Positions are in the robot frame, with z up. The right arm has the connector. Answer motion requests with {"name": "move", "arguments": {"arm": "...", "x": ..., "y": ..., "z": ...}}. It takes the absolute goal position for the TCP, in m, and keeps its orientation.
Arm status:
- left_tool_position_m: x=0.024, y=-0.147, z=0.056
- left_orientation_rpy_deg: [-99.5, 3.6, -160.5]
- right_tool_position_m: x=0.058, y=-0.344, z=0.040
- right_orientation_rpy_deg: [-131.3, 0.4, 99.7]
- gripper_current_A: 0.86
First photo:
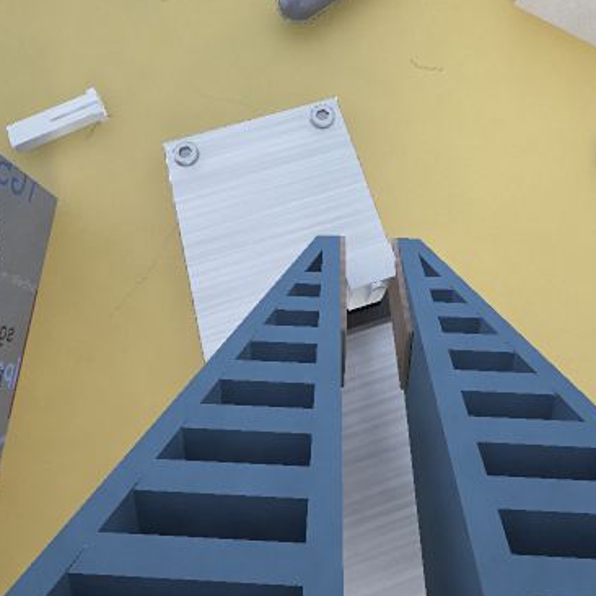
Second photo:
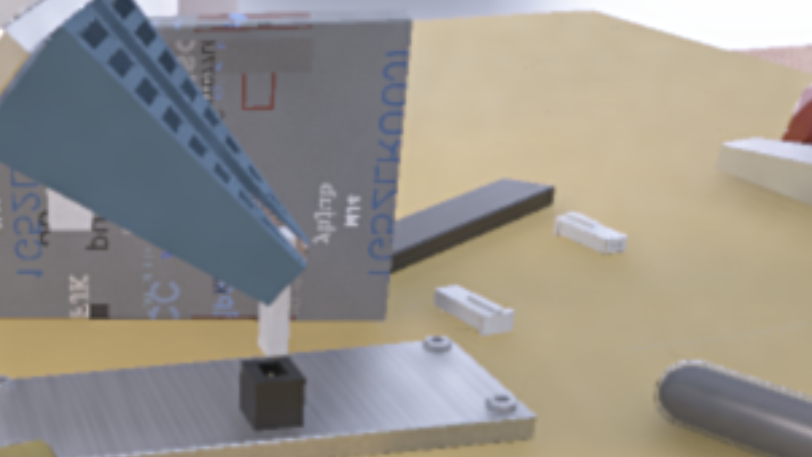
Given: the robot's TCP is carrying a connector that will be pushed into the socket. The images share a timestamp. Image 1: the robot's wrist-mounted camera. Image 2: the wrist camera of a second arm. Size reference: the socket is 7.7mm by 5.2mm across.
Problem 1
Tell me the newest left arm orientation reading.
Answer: [-99.5, 3.6, -160.5]

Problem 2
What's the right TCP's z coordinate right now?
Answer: 0.040

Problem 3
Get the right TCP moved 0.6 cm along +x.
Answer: {"name": "move", "arguments": {"arm": "right", "x": 0.064, "y": -0.344, "z": 0.040}}
